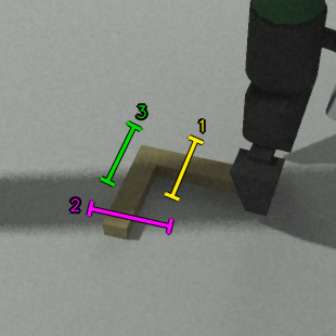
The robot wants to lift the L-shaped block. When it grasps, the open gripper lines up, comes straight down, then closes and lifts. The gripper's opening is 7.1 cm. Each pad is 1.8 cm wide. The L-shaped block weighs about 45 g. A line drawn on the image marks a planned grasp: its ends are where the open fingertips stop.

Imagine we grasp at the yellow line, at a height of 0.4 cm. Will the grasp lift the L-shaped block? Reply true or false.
true
